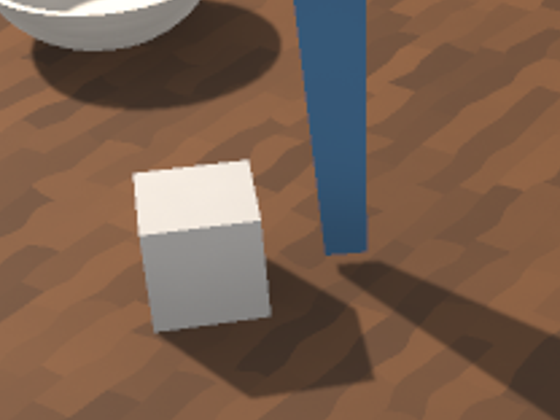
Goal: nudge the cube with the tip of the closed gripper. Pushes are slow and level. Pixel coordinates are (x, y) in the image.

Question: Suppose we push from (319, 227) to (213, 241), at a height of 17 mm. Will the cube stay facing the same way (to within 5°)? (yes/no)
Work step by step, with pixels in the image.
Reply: In the image, it goes mostly left.
The center of mass is at (202, 244).
The push's line passes through the center of mass.
Pushing left, through the center of mass, slides it with almost no turn.
Answer: yes
